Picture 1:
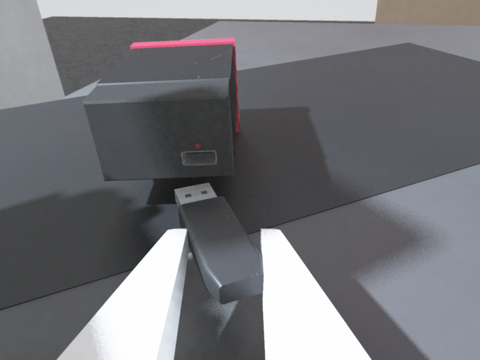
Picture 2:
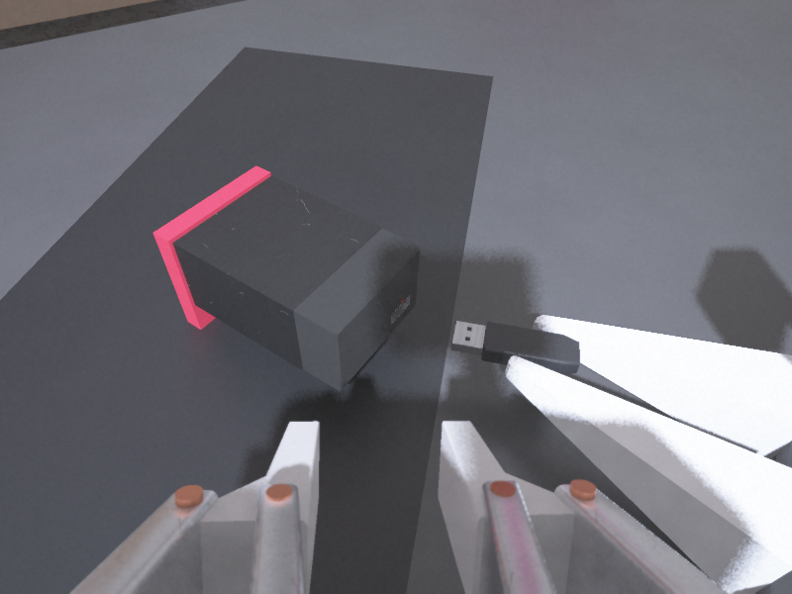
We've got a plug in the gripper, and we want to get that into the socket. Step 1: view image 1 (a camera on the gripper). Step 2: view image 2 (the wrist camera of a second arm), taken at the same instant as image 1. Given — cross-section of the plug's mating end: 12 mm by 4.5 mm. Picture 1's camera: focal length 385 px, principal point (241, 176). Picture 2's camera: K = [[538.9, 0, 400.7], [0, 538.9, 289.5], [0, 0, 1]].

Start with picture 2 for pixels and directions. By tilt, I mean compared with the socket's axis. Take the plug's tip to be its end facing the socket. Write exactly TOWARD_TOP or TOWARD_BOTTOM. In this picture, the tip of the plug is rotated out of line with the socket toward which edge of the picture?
TOWARD_BOTTOM

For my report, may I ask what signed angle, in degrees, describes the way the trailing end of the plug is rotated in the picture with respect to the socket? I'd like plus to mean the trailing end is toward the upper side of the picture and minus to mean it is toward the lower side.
+17°

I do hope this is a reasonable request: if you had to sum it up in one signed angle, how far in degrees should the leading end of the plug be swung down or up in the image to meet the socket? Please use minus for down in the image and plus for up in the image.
+17°

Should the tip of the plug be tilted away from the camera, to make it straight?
Yes
